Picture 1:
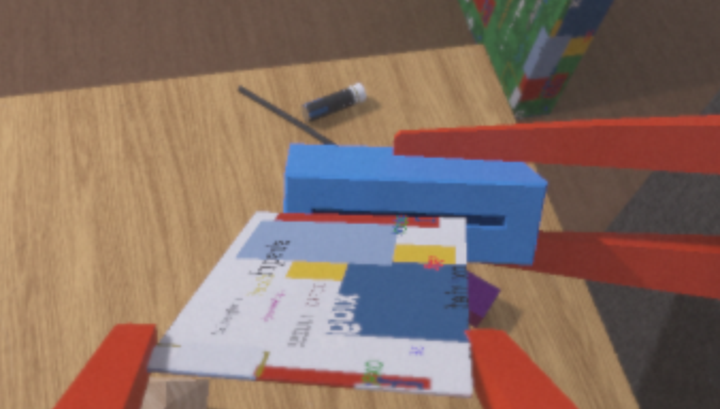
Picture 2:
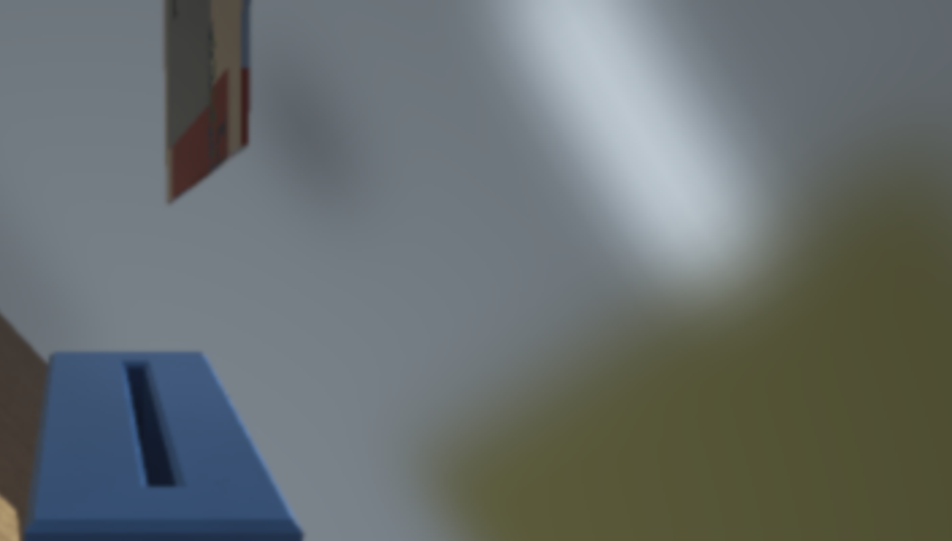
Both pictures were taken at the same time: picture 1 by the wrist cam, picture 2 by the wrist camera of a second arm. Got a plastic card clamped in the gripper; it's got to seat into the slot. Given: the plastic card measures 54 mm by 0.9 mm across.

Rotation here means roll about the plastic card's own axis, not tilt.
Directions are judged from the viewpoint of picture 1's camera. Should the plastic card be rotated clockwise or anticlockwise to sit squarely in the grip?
clockwise

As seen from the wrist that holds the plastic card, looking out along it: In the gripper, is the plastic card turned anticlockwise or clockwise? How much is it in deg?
3 degrees anticlockwise
